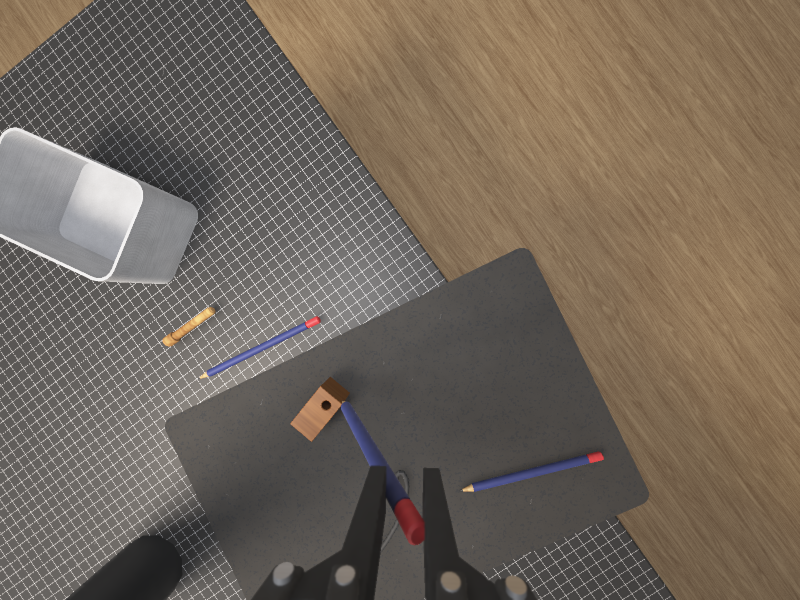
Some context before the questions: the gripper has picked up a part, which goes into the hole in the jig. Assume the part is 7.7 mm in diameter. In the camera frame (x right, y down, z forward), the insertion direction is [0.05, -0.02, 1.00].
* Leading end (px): (342, 400)
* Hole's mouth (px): (326, 405)
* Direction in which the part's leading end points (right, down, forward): [-0.36, 0.00, 0.93]
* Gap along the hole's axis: 40.6 mm
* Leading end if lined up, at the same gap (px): (310, 424)
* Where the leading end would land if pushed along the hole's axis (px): (353, 385)
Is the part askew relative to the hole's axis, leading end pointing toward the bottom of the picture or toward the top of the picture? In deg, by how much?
Down, 1.0°
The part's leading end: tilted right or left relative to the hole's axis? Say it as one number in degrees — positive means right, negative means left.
-23.7
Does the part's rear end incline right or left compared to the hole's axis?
Right
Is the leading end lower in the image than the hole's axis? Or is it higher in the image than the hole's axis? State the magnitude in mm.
Higher, 19.1 mm
